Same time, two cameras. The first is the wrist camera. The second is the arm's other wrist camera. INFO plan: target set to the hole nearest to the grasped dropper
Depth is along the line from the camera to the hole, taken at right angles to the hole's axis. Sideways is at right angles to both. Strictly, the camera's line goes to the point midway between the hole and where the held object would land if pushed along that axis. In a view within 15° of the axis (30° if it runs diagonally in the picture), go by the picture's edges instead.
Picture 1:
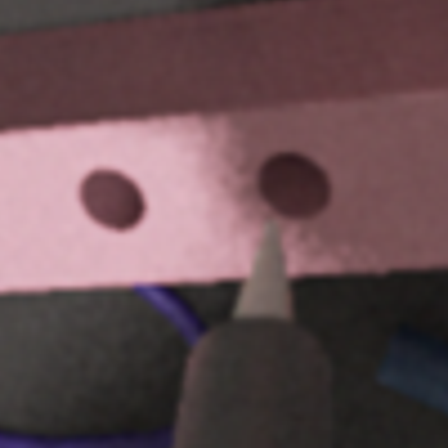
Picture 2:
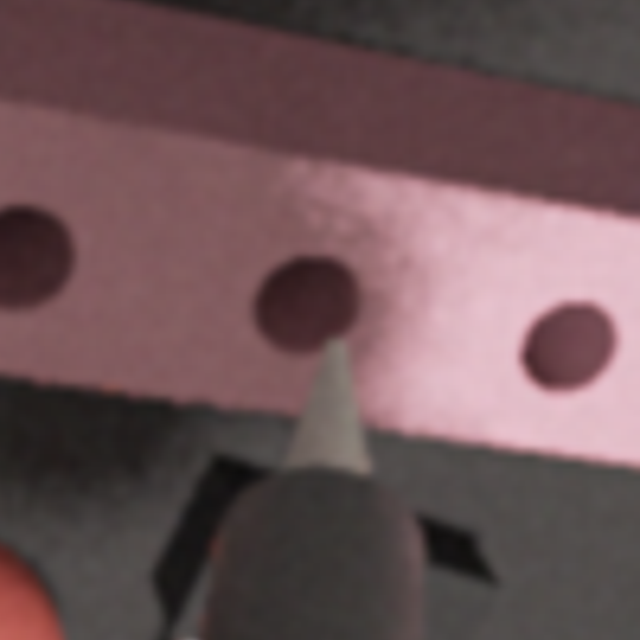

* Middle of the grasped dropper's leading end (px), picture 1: (272, 226)
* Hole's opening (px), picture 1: (294, 186)
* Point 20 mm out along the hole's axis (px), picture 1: (246, 265)
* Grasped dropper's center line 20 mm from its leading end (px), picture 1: (265, 301)
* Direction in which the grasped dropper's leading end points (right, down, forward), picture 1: [0.01, -0.33, 0.94]
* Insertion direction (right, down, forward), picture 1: [0.29, -0.42, 0.86]
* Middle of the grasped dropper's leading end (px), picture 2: (336, 346)
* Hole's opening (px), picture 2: (307, 305)
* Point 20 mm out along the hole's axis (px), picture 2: (363, 406)
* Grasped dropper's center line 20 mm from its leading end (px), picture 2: (328, 450)
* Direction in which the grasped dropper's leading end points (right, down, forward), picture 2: [0.01, -0.33, 0.94]
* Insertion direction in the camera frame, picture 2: [-0.28, -0.37, 0.89]
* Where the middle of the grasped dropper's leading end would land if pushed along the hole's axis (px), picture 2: (310, 300)
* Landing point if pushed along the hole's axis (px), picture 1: (294, 189)
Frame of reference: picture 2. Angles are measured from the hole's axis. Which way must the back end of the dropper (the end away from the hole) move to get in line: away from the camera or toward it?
Away from the camera
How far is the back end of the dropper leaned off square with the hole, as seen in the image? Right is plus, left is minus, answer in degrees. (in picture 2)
-14°
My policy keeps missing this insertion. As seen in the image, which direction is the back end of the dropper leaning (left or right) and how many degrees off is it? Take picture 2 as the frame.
Left, 14 degrees
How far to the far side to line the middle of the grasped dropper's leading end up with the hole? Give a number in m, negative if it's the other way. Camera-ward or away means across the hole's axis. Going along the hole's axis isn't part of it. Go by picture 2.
+0.0003
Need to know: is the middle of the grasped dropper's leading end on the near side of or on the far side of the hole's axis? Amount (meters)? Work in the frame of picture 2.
0.0003 m to the near side
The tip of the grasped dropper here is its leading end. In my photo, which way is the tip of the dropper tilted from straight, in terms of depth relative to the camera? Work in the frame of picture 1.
Away from the camera
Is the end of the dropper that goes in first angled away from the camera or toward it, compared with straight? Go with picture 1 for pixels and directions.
away
